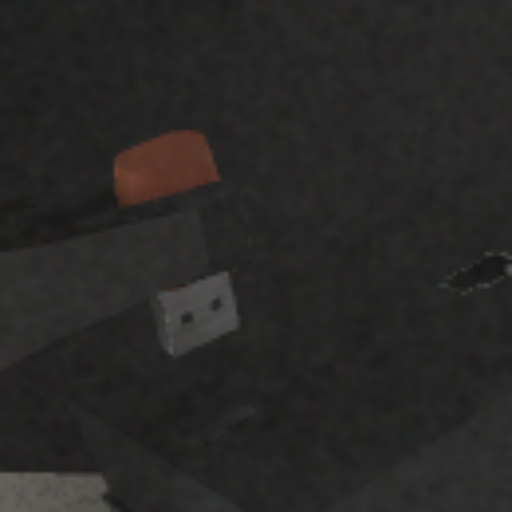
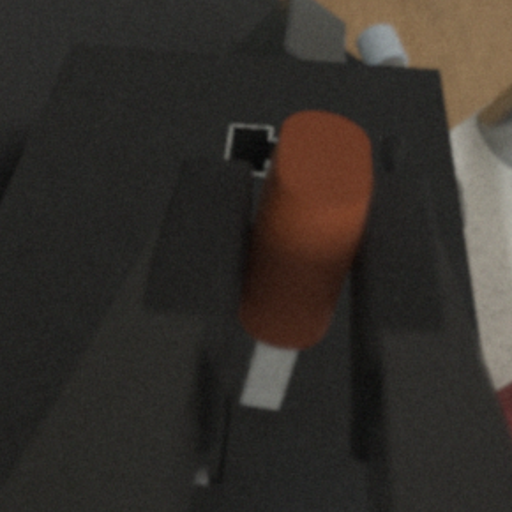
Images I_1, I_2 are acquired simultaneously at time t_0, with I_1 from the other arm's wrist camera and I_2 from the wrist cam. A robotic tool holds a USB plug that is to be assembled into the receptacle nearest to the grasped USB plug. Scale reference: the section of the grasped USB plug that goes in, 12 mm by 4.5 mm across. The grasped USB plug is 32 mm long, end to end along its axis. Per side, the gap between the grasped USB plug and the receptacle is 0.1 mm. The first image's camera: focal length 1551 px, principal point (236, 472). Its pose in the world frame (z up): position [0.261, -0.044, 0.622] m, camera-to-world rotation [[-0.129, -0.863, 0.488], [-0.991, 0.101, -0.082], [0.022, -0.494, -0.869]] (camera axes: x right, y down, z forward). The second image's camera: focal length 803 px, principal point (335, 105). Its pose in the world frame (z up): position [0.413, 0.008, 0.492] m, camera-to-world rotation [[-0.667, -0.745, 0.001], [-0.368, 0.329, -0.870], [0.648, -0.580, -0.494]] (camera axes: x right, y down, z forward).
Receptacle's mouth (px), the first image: (222, 426)
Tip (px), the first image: (201, 337)
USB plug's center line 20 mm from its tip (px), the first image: (175, 222)
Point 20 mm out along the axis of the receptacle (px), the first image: (180, 321)
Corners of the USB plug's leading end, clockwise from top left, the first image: (161, 347), (226, 317), (241, 327), (174, 358)
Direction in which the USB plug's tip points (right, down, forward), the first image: [0.18, 0.80, 0.57]
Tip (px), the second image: (263, 362)
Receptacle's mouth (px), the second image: (209, 437)
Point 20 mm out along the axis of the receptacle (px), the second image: (206, 350)
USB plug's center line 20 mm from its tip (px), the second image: (299, 242)
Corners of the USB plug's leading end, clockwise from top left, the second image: (250, 318), (286, 324), (279, 411), (238, 404)
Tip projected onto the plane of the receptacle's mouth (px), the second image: (260, 442)
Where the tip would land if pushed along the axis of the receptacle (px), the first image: (240, 438)

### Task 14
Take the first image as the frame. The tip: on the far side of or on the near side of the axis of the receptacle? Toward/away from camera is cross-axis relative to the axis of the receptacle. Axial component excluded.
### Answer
Near side

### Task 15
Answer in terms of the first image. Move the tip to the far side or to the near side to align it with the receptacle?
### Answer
Far side

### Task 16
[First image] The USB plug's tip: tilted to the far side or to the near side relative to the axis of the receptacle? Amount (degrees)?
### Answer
Far side, 7 degrees

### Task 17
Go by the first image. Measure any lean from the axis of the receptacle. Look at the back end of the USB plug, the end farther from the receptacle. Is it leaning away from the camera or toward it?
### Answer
Toward it

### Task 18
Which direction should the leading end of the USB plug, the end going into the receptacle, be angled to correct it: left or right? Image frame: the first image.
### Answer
right

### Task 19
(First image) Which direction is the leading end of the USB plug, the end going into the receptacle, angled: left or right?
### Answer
left

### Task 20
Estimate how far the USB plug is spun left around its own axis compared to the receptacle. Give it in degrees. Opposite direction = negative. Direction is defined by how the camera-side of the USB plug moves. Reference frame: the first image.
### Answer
1
